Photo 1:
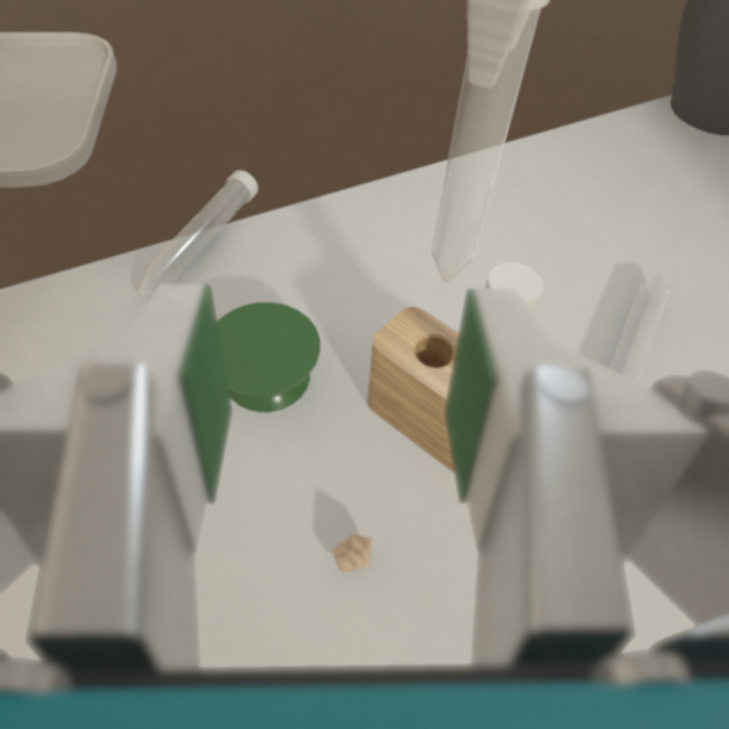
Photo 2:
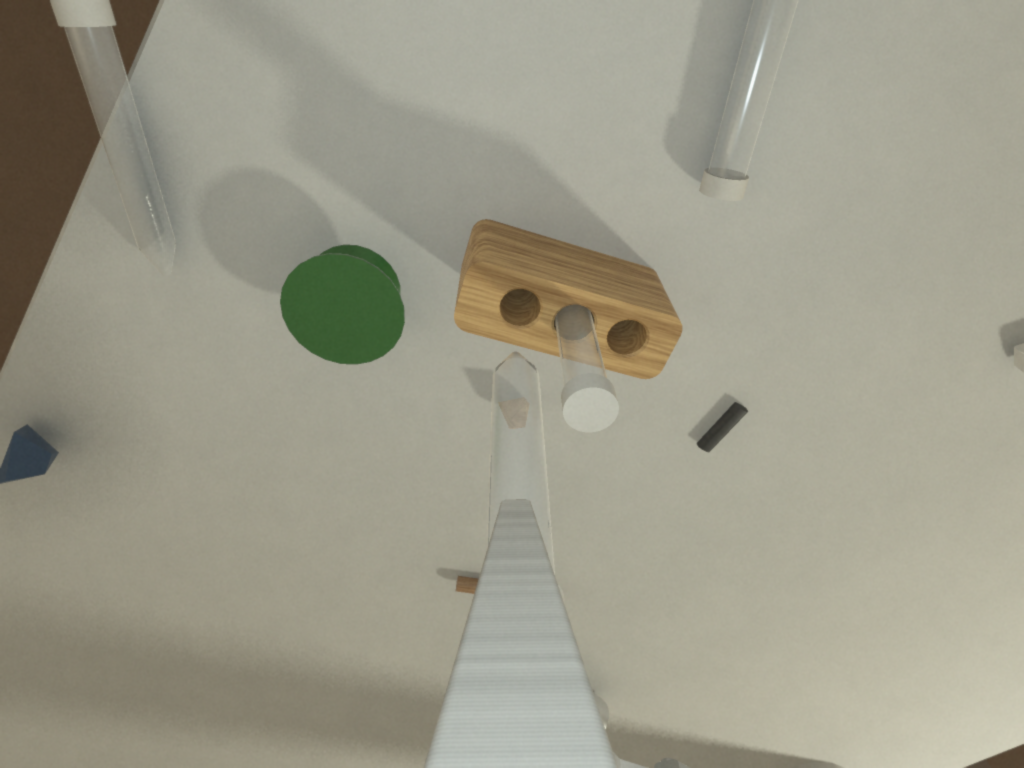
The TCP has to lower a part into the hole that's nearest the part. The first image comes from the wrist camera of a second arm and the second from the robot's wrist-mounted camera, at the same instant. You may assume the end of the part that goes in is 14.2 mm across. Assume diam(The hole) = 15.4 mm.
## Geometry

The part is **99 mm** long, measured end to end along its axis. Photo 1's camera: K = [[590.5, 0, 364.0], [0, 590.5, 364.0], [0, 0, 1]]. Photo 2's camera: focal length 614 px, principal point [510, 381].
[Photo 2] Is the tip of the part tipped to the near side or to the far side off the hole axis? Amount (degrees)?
0°

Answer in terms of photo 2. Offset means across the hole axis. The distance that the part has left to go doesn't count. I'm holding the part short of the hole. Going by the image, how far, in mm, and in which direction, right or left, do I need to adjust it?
2.1 mm, right

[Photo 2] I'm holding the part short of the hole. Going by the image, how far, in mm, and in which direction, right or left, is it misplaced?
2.1 mm, left

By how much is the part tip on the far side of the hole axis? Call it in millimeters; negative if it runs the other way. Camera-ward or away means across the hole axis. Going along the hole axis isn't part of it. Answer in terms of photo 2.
-2.5

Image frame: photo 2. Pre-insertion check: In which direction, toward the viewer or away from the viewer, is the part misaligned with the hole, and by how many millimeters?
Toward the viewer, 2.5 mm

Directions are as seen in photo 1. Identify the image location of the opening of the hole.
[434, 350]

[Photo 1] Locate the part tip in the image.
[446, 278]

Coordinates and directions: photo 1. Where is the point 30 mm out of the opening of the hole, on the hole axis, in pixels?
[446, 300]

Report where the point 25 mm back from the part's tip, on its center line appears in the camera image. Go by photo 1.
[459, 223]

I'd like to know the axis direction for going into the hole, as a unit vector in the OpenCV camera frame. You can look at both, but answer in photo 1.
[-0.05, 0.58, 0.81]

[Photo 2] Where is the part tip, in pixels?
[515, 356]

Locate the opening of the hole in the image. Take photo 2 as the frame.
[520, 308]

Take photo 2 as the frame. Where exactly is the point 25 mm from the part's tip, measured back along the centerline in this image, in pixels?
[516, 402]

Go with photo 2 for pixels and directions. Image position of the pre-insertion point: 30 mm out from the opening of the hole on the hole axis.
[521, 350]

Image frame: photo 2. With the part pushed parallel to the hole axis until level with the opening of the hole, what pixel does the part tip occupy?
[514, 303]

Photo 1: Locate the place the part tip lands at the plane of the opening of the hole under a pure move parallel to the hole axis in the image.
[431, 344]

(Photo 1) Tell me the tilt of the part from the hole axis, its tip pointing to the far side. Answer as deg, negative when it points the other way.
0

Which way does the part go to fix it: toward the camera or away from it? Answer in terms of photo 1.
Toward the camera, 2.7 mm.

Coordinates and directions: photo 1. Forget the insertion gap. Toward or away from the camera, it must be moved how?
Toward the camera
